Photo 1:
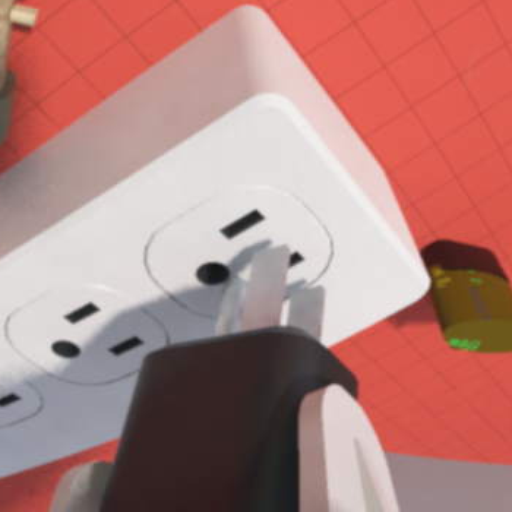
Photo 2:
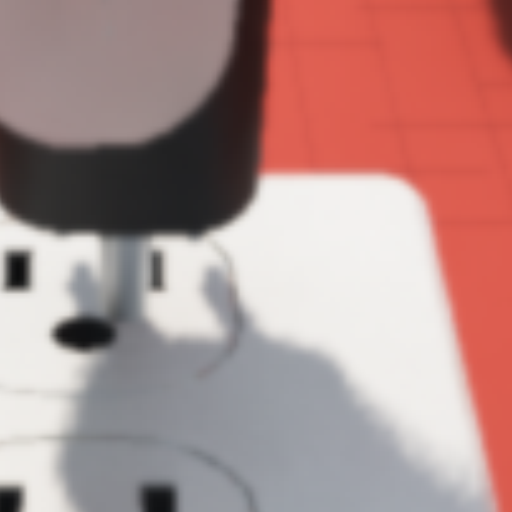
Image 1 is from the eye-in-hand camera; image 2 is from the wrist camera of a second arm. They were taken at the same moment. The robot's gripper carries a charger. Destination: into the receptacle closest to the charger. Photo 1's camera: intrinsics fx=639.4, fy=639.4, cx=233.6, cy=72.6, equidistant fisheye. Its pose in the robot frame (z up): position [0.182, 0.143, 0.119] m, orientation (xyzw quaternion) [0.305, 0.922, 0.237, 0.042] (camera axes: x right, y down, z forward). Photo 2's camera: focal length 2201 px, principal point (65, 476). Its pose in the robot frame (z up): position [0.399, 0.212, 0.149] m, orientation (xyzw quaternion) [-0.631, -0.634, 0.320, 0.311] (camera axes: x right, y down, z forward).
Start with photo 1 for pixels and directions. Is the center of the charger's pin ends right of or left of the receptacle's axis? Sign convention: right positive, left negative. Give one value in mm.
+4.2
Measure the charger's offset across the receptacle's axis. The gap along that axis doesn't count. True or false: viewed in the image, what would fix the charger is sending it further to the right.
False
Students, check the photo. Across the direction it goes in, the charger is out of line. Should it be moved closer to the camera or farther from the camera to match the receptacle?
Closer
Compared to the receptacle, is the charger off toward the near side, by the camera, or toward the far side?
Toward the far side, 2.4 mm.
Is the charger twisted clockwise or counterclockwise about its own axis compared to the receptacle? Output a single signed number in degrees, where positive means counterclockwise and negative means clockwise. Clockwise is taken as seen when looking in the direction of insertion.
-3
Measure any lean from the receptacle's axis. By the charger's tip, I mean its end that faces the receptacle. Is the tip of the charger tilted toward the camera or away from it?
toward
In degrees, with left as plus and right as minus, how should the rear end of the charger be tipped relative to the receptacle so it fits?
-14°
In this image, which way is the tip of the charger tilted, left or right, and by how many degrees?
Right, 14 degrees
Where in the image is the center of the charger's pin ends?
(265, 276)
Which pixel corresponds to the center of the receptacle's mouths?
(239, 259)
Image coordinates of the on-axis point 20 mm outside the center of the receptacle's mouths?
(248, 347)
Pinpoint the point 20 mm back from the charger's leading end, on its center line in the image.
(248, 376)
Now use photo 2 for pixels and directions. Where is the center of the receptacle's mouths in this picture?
(83, 299)
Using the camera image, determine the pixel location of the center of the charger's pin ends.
(127, 260)
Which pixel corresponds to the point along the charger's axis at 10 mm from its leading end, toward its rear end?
(127, 184)
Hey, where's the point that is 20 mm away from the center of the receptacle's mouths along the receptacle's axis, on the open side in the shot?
(82, 107)
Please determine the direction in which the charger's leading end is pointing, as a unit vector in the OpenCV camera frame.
[0.02, 0.60, 0.80]
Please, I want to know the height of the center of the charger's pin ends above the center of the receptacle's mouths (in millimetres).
2.7
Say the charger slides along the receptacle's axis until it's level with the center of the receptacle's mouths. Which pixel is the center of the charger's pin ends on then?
(127, 285)
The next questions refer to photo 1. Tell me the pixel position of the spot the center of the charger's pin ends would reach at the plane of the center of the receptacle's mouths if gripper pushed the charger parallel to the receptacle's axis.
(264, 265)
